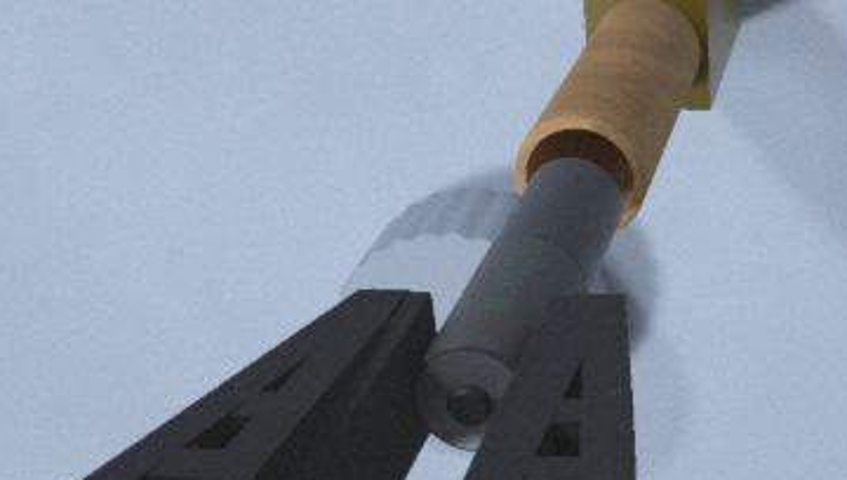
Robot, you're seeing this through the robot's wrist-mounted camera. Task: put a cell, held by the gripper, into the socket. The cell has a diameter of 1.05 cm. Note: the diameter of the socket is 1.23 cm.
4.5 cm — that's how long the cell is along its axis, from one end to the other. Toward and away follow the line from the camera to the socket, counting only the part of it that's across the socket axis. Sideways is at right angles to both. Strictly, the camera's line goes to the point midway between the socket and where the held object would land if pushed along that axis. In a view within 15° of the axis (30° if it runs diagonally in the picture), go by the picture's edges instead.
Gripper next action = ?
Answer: It's lined up and straight, so push it straight in.
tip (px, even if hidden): [575, 201]
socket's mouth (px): [579, 180]
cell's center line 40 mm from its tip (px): [483, 378]
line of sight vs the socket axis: 24 deg
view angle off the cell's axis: 25 deg
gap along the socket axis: 6.7 mm
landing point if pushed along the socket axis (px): [586, 179]
